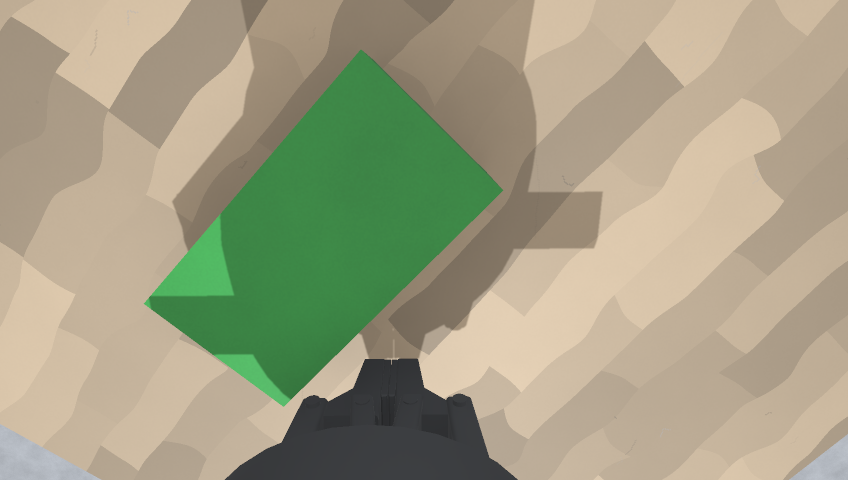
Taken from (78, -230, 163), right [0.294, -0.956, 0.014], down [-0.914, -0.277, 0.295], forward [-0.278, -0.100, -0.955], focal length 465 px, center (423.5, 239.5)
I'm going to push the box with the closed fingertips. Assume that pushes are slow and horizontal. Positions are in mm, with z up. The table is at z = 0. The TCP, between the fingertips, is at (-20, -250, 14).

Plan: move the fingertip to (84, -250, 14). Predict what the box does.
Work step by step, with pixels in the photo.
The push goes from (391, 378) to (488, 96).
In the photo, it goes mostly up.
The center of mass is at (328, 232).
The push's line passes right of the center of mass.
Pushing up, right of the center of mass, turns it counterclockwise.
Answer: It slides, and turns counterclockwise by about 20° (seen from above).

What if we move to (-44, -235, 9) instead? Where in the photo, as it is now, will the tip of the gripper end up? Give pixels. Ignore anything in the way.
(339, 412)

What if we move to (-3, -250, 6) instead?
(405, 327)

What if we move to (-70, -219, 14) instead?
(281, 465)
